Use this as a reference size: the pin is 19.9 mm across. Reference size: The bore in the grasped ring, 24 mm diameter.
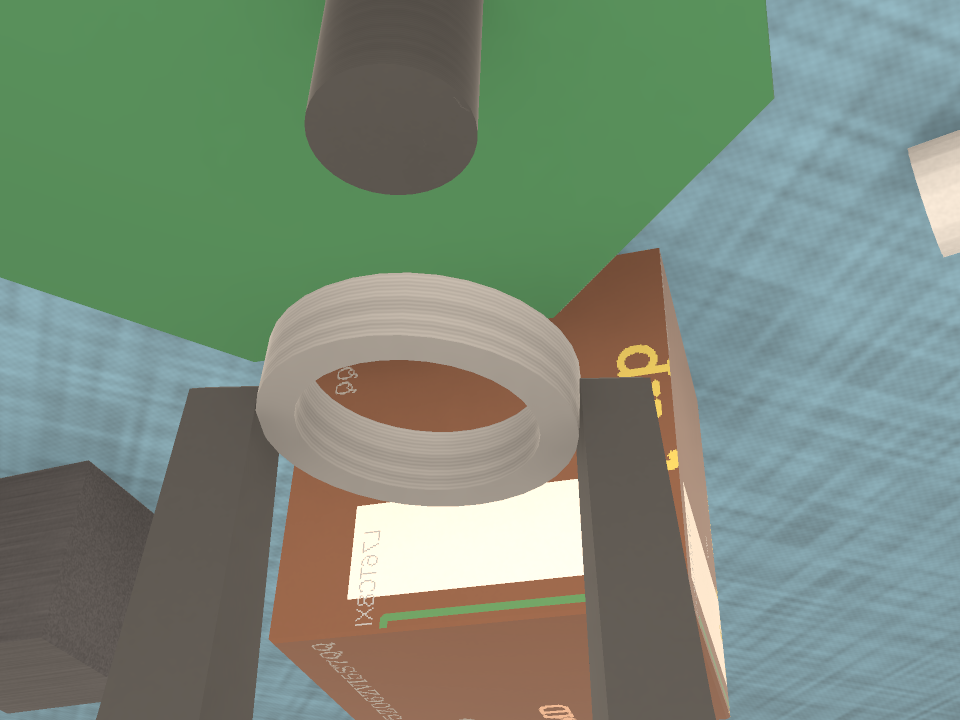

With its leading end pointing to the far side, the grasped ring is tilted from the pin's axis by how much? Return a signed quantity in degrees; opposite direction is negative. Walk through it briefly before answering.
Leading end at [424, 369]
10 mm back along its center line: [414, 455]
If it were straight, that would be at [418, 453]
The difference has a component of 2.0 px to the far side
At about 5.53 px/mm, that's 2.0 / 5.53 = 0.4 mm
Its tail end leans asin(0.4 / 10) = 2° that way, so its leading end points to the near side
=> -2

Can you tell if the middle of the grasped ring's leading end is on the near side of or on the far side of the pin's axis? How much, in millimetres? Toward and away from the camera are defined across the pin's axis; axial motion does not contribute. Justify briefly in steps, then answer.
Leading end at [424, 369], pin at [391, 133]
Gap along the axis ≈ 30.9 mm
Pushed straight on, it lands at [439, 157]
Its miss has a component of 19.2 px to the far side
Scale that way ≈ 6.42 px/mm
Offset = 19.2 / 6.42 = 3.0 mm
=> 3.0 mm to the far side

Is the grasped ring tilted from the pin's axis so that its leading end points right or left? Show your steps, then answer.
Leading end at [424, 369]
10 mm back along its center line: [414, 455]
If it were straight, that would be at [418, 453]
The difference has a component of 4.1 px left
At about 10.43 px/mm, that's 4.1 / 10.43 = 0.4 mm
Its tail end leans asin(0.4 / 10) = 2° that way, so its leading end points right
=> Right

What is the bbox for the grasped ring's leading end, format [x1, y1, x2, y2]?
[270, 270, 579, 448]

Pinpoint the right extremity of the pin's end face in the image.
[477, 142]

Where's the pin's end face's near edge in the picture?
[395, 64]

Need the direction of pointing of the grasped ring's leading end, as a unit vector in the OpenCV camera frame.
[0.07, -0.82, 0.57]
